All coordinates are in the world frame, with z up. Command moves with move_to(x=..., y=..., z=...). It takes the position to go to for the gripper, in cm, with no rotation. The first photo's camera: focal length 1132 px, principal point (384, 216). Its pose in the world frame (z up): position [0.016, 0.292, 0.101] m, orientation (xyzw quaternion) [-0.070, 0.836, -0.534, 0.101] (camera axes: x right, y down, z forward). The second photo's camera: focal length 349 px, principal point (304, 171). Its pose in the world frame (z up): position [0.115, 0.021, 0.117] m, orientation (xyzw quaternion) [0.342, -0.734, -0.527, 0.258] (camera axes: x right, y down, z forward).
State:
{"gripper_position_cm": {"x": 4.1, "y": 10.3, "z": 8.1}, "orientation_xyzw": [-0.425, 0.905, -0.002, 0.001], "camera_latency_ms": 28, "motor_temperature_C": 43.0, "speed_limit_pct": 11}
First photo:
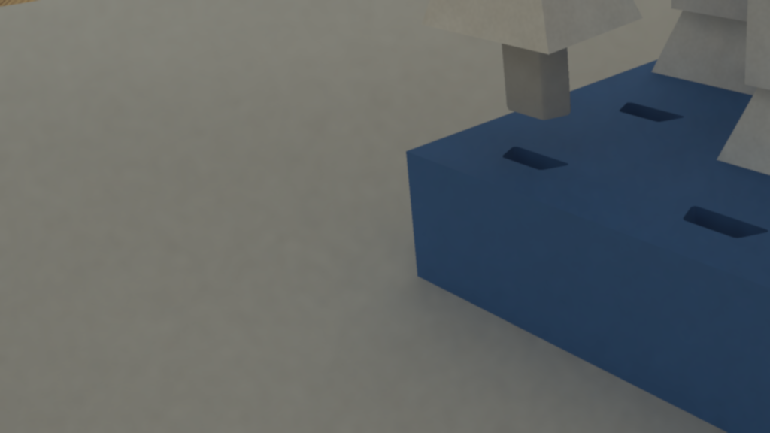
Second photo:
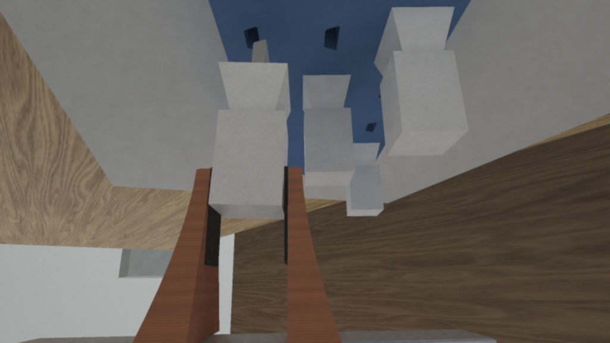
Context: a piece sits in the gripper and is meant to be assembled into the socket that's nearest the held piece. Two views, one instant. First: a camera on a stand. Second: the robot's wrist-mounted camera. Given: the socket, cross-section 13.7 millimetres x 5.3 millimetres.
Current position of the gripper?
{"x": 4.1, "y": 10.3, "z": 8.1}
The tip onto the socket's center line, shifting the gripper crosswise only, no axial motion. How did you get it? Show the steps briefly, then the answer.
Now at {"x": 4.1, "y": 10.3, "z": 8.1}
Move by {"x": 0.0, "y": 0.5, "z": 0.0}
x: 4.1 + 0.0 = 4.1
y: 10.3 + 0.5 = 10.8
z: 8.1 + 0.0 = 8.1
So: move_to(x=4.1, y=10.8, z=8.1)
